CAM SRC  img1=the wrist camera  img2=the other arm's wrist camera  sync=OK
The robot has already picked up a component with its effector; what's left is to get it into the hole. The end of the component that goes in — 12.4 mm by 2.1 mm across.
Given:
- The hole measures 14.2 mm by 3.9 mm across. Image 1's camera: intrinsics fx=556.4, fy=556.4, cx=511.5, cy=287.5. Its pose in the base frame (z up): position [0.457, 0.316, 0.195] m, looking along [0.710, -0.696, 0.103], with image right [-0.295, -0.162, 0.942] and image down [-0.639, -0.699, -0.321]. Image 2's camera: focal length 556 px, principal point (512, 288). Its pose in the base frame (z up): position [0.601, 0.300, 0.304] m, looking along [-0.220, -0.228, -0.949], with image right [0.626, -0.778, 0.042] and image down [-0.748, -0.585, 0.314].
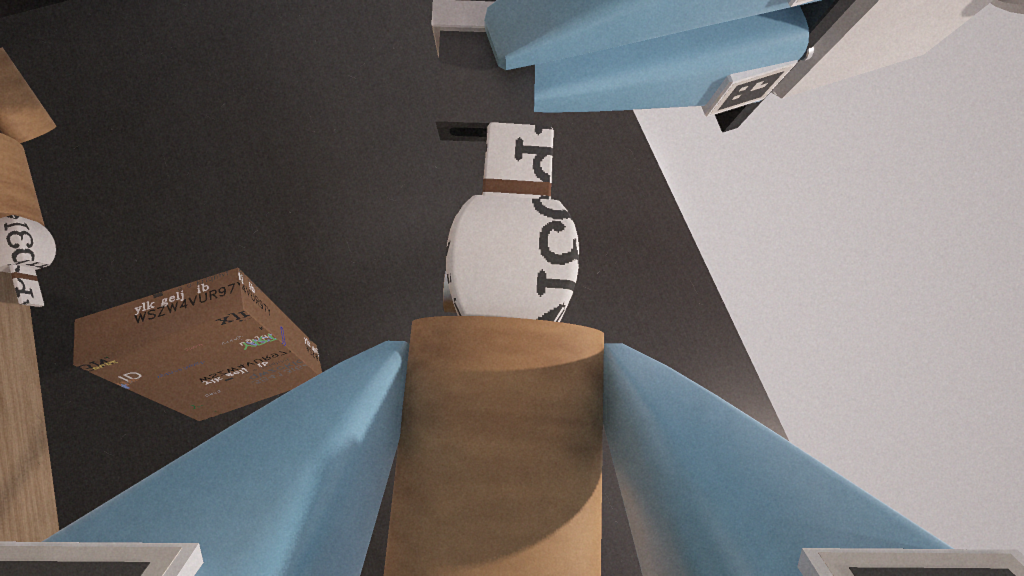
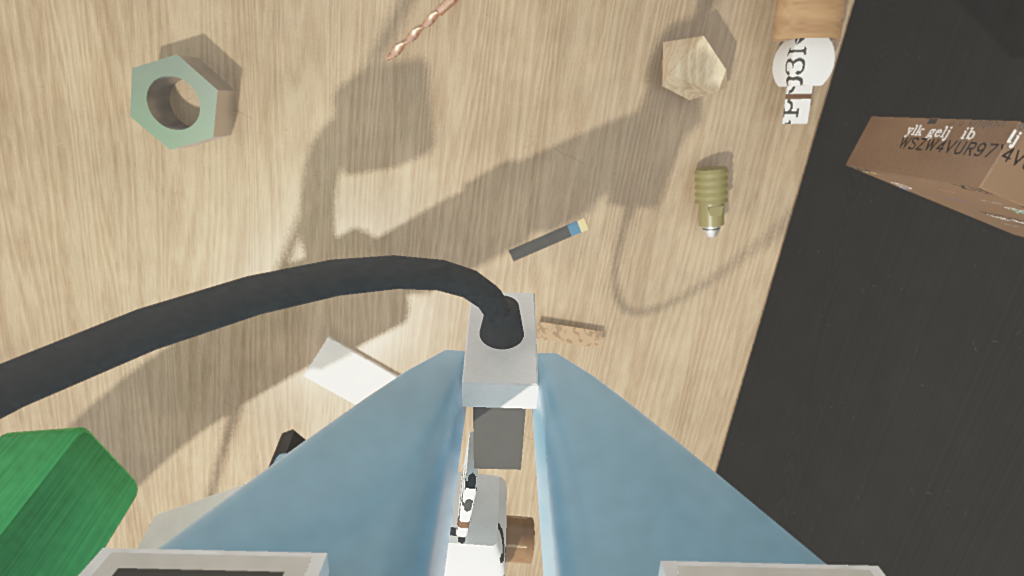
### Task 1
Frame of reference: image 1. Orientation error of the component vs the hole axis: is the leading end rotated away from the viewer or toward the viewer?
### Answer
away
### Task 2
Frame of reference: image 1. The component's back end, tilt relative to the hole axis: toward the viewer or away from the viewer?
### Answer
toward
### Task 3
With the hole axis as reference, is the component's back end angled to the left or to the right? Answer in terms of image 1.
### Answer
left
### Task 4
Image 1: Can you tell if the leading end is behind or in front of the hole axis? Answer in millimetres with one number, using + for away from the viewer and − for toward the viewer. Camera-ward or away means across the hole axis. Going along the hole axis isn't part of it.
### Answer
-4.7
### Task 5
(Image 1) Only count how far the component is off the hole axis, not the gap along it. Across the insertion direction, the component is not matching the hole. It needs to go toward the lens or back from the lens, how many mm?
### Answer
Back from the lens, 4.7 mm.
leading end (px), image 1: (520, 127)
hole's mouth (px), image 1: (485, 132)
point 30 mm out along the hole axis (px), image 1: (479, 281)
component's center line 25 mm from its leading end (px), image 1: (512, 251)
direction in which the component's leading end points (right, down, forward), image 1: [0.06, -0.96, 0.28]
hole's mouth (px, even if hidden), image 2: (498, 426)
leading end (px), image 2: (473, 459)
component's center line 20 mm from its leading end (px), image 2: (463, 511)
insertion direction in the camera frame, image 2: [0.03, -0.77, -0.63]
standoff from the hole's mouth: 0.8 mm
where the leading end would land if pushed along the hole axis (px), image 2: (473, 456)
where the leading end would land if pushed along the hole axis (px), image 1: (520, 123)
